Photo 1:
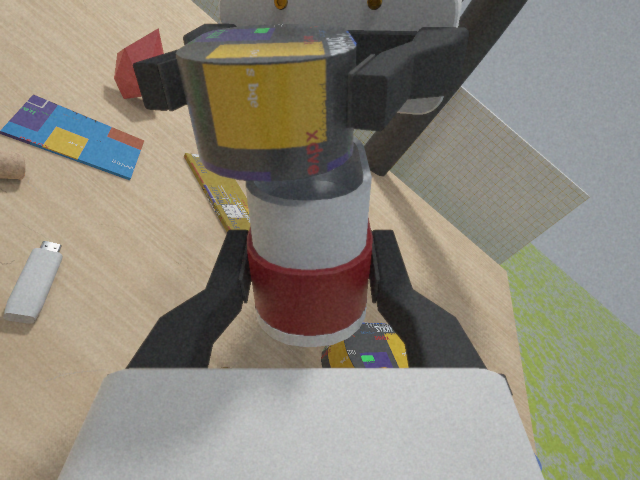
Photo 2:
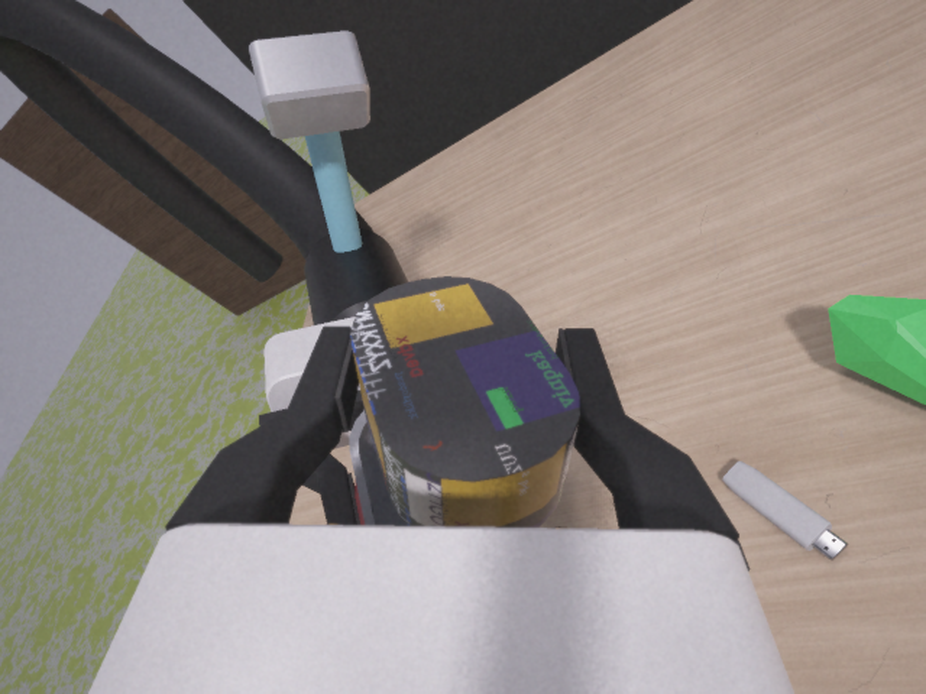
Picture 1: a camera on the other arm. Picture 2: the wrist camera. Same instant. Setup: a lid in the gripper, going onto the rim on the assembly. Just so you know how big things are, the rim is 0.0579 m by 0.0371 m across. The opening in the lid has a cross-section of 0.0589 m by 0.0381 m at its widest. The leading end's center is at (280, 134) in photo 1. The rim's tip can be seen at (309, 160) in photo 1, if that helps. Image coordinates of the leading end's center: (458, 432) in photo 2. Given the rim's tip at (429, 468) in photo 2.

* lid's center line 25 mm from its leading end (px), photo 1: (271, 41)
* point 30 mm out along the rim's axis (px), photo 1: (307, 57)
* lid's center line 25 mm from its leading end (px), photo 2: (457, 360)
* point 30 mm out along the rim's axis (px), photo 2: (420, 389)
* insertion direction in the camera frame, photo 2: [0.03, 0.73, 0.68]
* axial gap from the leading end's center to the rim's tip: 9.3 mm
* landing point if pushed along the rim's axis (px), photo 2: (459, 454)
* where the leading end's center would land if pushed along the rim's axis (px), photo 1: (281, 162)
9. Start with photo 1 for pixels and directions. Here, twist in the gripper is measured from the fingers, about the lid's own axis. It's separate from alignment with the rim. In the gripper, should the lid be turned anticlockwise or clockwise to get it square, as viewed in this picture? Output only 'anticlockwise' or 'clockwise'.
clockwise
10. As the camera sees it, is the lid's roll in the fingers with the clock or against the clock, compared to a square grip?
against the clock
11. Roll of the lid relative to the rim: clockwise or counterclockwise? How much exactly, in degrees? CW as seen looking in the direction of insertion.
counterclockwise, 2 degrees
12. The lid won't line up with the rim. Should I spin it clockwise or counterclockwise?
Spin it 2° clockwise.
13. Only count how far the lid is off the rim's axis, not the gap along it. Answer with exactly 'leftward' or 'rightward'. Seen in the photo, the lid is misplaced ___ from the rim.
leftward
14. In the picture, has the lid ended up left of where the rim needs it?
Yes
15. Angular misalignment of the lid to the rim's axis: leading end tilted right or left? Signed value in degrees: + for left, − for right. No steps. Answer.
-1
